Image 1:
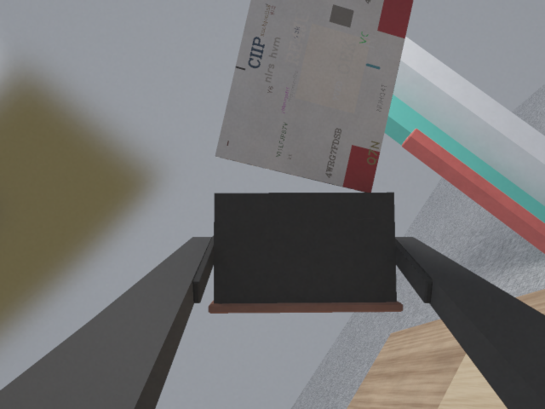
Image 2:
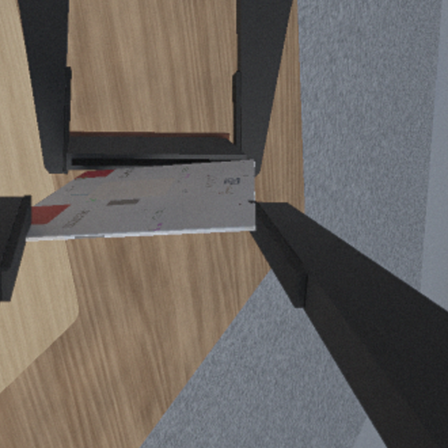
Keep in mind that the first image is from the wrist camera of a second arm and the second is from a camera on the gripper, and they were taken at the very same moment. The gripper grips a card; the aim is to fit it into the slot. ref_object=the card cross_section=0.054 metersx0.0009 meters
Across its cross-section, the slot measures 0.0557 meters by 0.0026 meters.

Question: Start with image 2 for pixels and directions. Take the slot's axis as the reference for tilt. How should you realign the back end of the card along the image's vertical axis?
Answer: Tilt it down

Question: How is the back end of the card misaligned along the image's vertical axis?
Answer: Tilted up

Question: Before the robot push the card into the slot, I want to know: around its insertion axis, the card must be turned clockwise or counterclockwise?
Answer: Clockwise

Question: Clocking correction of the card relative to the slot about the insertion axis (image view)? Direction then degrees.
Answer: CW 6.9 deg

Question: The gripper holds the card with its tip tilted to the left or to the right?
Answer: The tip is tilted to the right.

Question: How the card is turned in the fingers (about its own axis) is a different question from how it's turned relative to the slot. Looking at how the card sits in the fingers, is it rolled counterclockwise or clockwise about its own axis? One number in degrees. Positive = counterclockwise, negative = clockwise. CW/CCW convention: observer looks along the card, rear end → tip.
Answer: 7.5

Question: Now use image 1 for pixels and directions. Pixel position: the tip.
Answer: (294, 175)

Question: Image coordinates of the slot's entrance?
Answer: (303, 193)

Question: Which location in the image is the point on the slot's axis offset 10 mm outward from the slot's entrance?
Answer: (303, 163)

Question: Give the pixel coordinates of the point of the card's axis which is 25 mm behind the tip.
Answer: (310, 102)

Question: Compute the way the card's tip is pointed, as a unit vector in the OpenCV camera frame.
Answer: [-0.22, 0.98, -0.02]

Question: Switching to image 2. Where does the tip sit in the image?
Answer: (167, 166)

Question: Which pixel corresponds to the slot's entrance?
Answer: (156, 162)

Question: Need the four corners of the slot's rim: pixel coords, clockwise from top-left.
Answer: (71, 157), (241, 159), (241, 167), (71, 165)

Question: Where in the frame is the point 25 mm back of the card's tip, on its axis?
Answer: (156, 180)

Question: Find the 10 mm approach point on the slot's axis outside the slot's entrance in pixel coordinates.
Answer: (159, 169)

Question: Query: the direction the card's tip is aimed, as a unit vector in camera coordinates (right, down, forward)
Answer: [0.21, -0.12, 0.97]

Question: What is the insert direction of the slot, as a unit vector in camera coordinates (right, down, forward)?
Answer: [-0.01, -0.17, 0.99]

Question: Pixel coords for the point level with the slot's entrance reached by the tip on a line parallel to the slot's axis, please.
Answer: (165, 163)

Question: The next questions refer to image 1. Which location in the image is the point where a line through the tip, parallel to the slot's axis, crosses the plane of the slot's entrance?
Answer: (294, 193)

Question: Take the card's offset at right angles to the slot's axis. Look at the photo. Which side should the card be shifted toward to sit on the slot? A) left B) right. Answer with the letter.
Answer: B

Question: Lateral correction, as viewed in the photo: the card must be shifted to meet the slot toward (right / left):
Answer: Right
